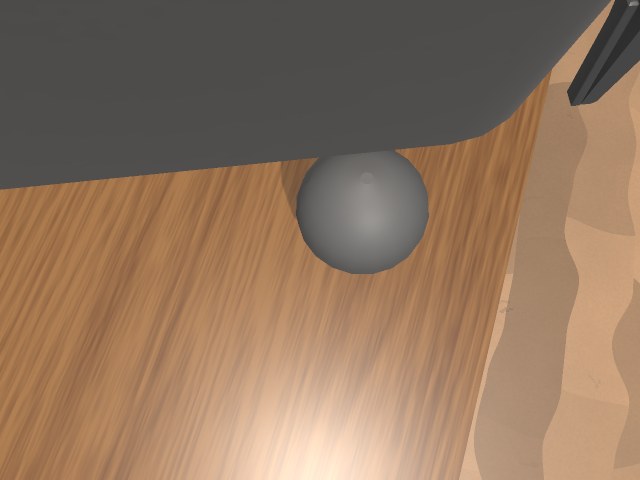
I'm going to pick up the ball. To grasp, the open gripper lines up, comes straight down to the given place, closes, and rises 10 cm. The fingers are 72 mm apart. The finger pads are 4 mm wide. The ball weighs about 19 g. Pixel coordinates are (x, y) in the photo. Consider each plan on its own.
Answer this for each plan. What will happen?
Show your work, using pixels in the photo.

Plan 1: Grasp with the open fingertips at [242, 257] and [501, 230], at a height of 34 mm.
Way in: clear.
Between the pads: nothing. They close 2 mm to the side of it.
Answer: The fingers miss it, and close on air.

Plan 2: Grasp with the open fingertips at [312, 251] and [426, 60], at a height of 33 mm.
Way in: clear.
The fingers overlap it by 7 mm from their tips.
They meet a corner or a slope.
That's too steep for friction to hold.
Answer: It slips out of the fingers as they lift.

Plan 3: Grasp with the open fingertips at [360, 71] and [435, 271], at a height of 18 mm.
Way in: clear.
The fingers overlap it by 17 mm from their tips.
They only catch its edge, so the first finger pushes it aside.
Answer: A finger catches its edge, and pushes it aside.

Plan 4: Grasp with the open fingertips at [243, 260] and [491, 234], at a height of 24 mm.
Way in: clear.
The fingers overlap it by 11 mm from their tips.
They meet a corner or a slope.
That's too steep for friction to hold.
Answer: It slips out as the fingers close.

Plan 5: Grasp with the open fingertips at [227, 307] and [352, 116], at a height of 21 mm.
Way in: clear.
The fingers overlap it by 11 mm from their tips.
They only catch its edge, so the first finger pushes it aside.
Answer: A finger catches its edge, and pushes it aside.
